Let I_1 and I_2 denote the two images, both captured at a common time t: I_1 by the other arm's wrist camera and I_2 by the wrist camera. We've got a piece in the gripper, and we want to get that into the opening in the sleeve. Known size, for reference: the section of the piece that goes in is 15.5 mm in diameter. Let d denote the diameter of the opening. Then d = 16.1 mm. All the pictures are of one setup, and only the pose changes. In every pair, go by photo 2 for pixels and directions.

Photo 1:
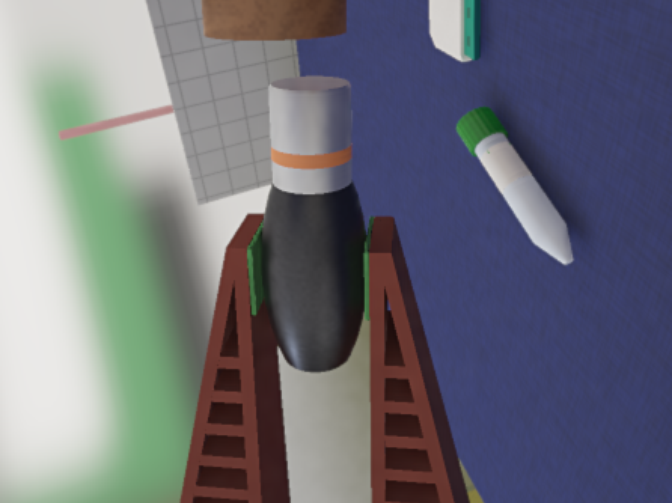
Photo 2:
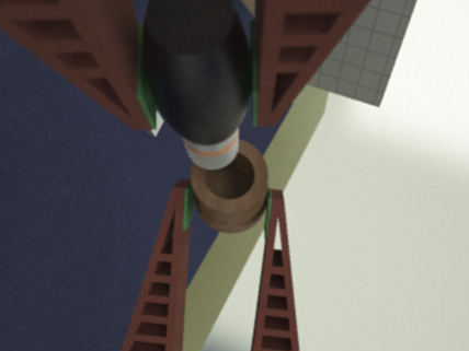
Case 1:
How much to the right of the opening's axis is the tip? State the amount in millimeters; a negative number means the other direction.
-4.0

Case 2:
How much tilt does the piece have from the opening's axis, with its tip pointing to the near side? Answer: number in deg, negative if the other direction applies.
0

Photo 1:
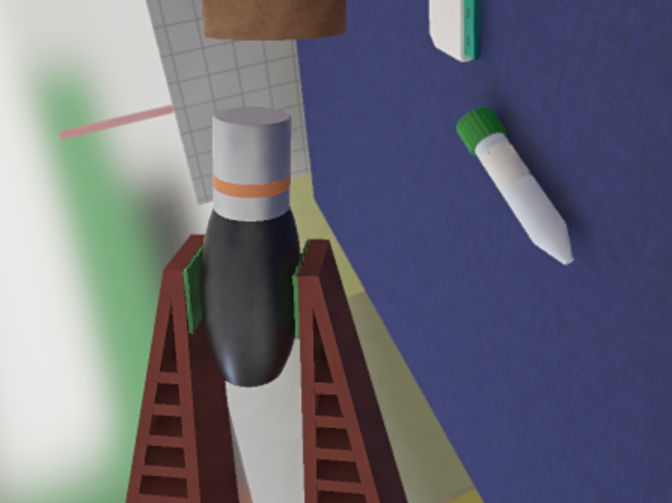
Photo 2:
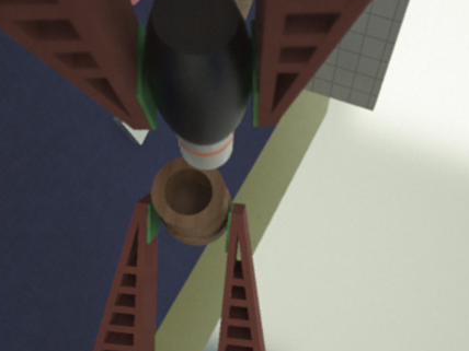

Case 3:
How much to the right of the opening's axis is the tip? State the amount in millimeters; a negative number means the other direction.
9.9

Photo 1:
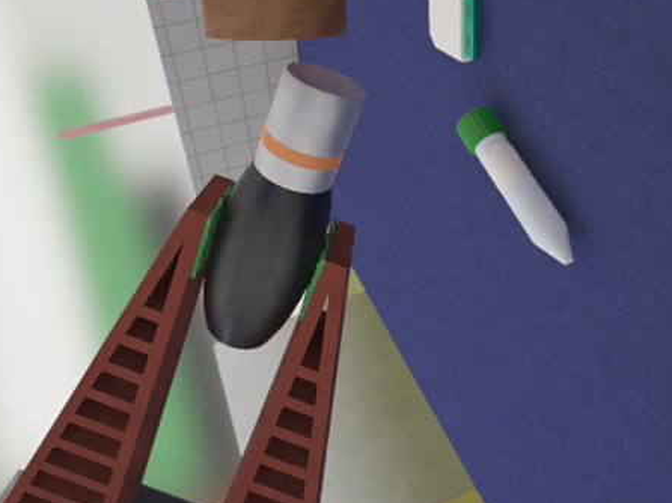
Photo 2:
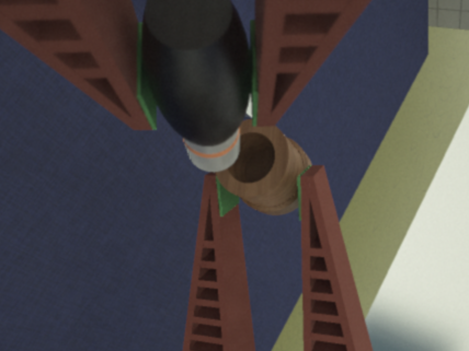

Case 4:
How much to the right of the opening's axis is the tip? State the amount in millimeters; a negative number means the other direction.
-8.4

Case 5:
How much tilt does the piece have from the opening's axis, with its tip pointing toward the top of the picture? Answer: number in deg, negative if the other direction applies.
-5

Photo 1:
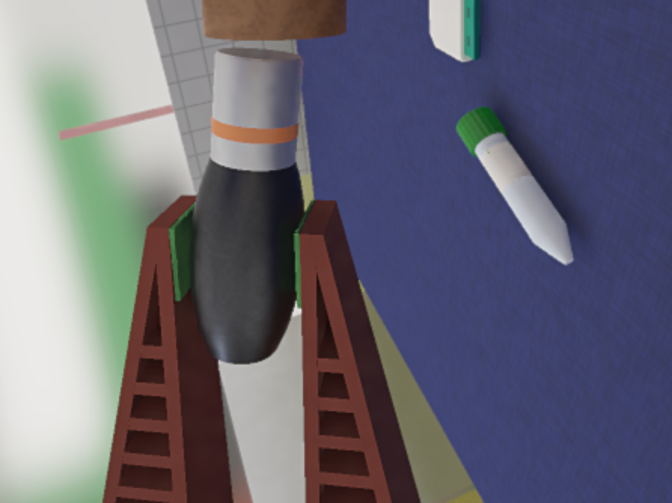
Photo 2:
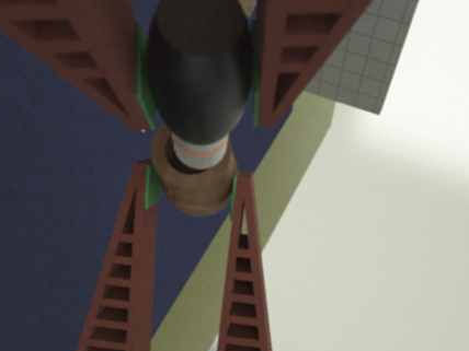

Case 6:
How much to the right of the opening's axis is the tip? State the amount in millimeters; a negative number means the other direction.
3.0

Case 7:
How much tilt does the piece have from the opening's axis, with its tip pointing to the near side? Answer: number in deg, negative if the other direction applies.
-4

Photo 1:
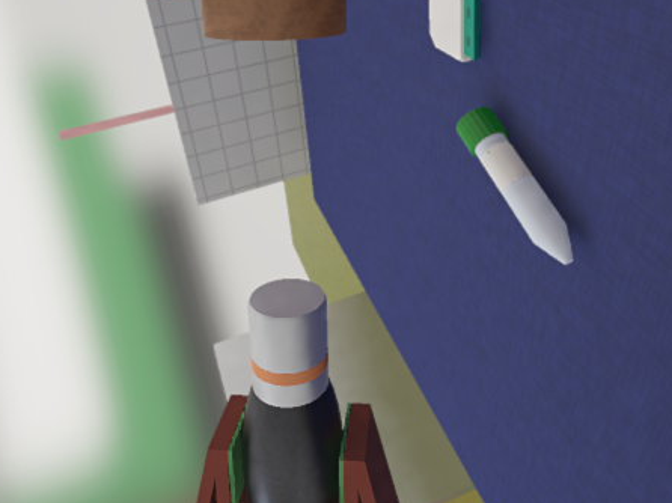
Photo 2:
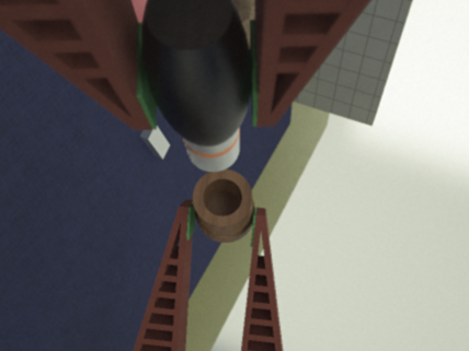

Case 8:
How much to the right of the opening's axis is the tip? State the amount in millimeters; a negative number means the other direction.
0.0

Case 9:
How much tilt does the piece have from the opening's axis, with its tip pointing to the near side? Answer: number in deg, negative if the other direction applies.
0
